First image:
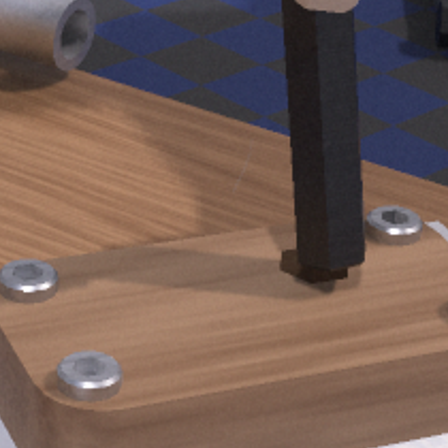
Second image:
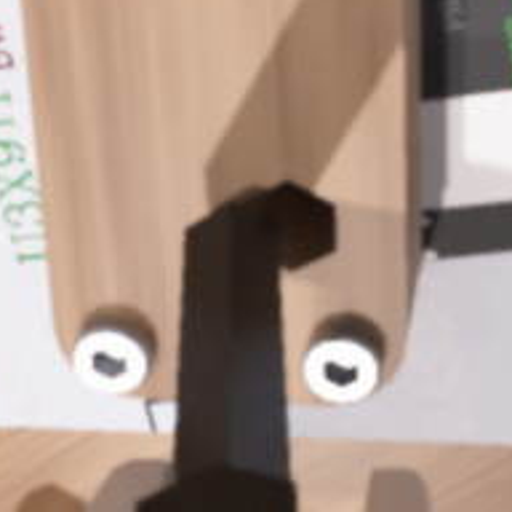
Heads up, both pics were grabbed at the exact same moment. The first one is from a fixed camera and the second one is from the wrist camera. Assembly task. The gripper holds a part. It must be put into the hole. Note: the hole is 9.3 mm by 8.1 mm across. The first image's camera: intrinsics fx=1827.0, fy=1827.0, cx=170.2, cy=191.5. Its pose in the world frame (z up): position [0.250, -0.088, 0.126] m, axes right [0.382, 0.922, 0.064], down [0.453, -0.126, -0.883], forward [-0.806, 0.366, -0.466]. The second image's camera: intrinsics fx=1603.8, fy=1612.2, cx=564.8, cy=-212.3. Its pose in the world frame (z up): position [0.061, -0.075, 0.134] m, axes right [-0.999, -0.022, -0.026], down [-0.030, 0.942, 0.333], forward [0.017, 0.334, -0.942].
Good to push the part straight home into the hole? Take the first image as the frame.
Not yet. Swing the part's rear end 9.5 deg right and 9.3 deg to the near side, pivoting on its leading end. Move the part 2.0 mm left and 3.7 mm to the far side. Then guide it straight in.
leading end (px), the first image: [332, 260]
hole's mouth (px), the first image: [314, 264]
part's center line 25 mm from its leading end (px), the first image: [320, 50]
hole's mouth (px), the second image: [289, 226]
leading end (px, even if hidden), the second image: [232, 244]
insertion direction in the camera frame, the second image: [0.03, -0.33, 0.94]
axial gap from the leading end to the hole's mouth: 2.9 mm
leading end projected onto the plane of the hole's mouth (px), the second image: [240, 223]
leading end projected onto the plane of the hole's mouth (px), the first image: [329, 282]
